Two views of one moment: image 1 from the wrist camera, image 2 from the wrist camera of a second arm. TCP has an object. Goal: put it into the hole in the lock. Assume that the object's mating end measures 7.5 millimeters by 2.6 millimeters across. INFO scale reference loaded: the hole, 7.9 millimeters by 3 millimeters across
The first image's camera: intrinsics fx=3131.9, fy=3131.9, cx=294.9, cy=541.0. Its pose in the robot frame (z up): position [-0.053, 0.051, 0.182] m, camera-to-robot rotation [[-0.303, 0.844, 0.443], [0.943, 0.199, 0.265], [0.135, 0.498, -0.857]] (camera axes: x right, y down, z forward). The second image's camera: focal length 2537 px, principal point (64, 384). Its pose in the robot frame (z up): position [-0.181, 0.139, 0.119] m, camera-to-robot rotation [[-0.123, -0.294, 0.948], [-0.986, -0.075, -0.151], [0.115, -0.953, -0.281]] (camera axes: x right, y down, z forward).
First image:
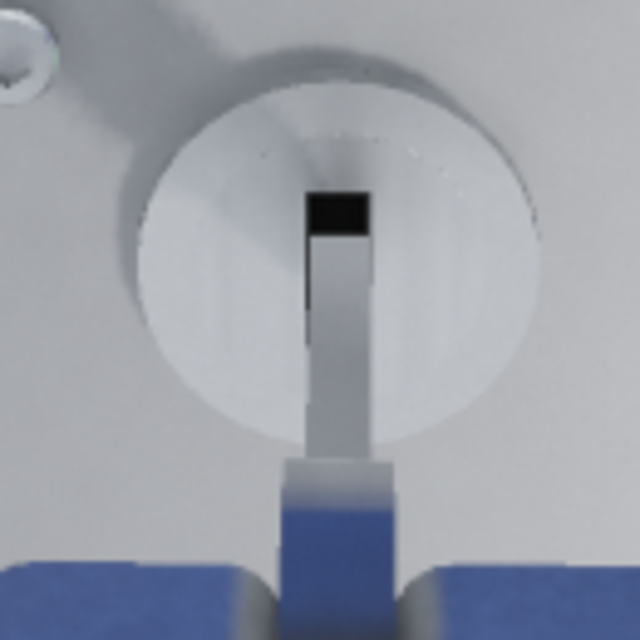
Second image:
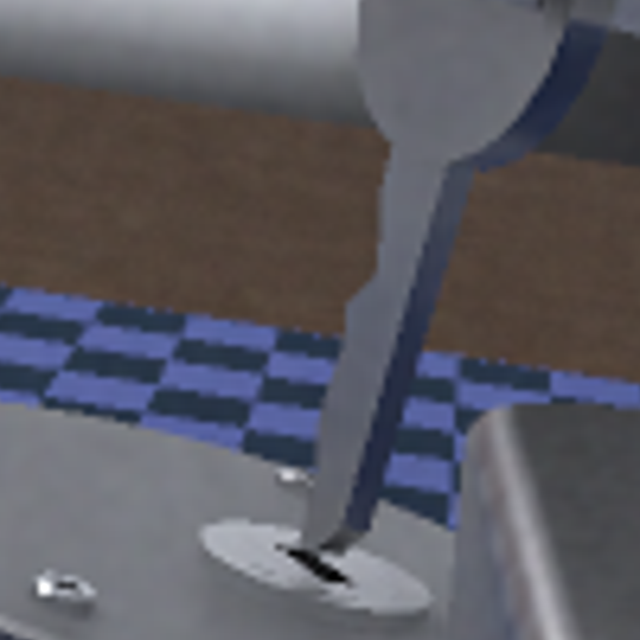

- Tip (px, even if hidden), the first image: (340, 283)
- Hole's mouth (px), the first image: (338, 270)
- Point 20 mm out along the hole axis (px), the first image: (337, 481)
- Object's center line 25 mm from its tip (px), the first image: (338, 561)
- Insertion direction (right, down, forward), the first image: [0.01, -0.50, 0.86]
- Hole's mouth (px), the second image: (315, 565)
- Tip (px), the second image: (319, 549)
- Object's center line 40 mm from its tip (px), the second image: (464, 48)
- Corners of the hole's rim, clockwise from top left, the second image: (274, 545), (306, 549), (357, 586), (325, 582)
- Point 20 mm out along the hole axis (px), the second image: (386, 321)
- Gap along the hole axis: 1.4 mm
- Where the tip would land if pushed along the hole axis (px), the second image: (314, 565)
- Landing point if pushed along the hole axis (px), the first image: (340, 270)

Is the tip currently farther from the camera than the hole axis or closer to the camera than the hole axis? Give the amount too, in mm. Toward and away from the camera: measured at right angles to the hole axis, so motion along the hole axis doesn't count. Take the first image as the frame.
0.0 mm
